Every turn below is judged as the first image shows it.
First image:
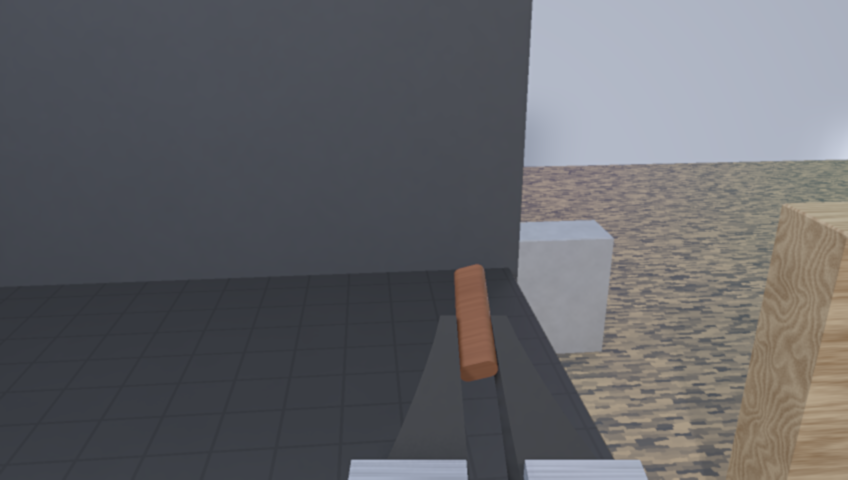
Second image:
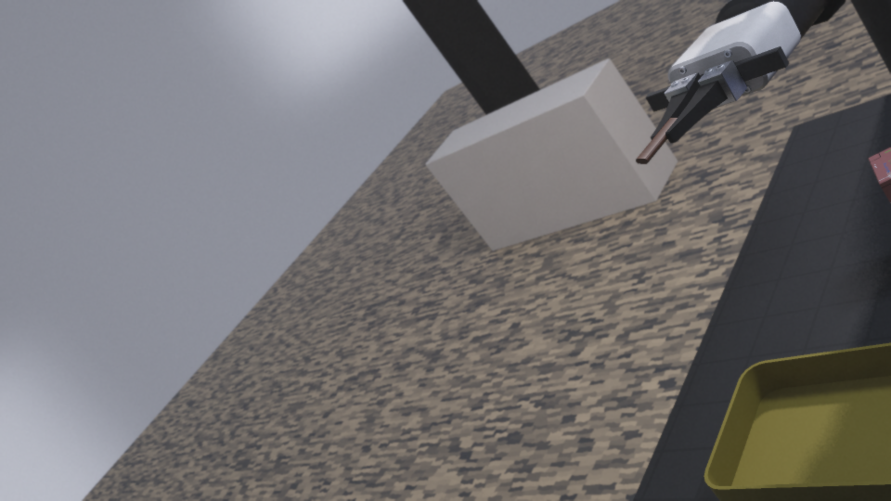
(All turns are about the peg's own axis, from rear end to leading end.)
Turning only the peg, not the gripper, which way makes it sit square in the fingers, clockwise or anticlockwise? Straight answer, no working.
clockwise
